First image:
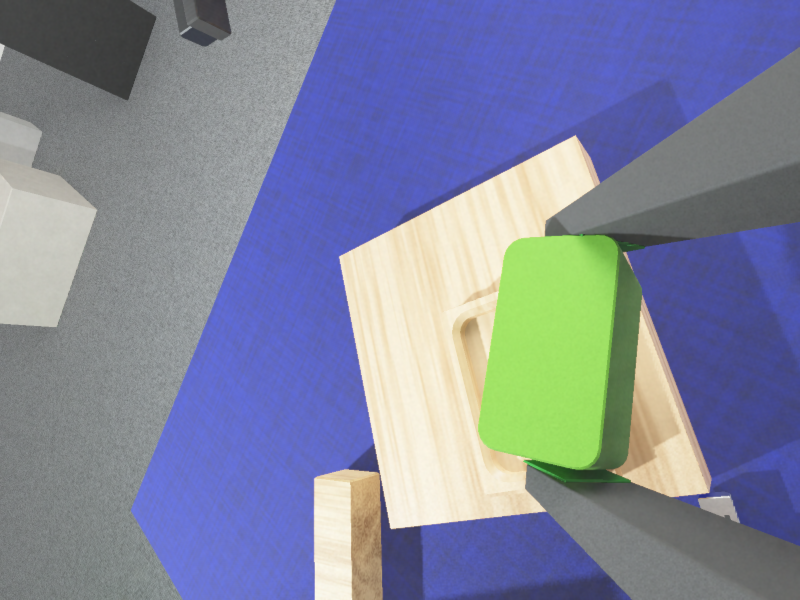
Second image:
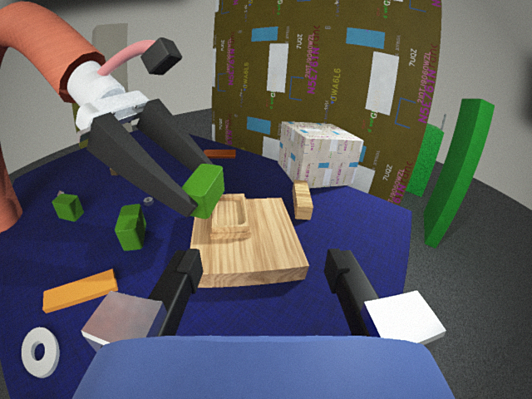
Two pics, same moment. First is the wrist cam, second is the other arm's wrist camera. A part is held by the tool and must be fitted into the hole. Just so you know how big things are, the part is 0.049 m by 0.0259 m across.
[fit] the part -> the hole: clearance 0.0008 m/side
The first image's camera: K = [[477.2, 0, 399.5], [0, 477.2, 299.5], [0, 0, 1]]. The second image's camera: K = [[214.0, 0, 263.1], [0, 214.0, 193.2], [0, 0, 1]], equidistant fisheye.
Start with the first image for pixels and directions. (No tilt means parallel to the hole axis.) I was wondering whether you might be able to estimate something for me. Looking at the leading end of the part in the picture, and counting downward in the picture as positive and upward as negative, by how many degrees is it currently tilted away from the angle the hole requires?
+9°
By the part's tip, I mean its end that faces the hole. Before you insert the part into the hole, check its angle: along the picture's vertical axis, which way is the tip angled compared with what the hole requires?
Down
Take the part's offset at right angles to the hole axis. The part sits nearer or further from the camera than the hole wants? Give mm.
Nearer, 24 mm.
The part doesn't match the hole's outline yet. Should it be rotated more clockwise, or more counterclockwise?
It should be rotated more counterclockwise.
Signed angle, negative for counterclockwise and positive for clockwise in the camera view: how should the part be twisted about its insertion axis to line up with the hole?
-22°
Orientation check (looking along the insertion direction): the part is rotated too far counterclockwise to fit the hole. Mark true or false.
False
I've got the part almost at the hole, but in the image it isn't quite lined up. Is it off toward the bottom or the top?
top
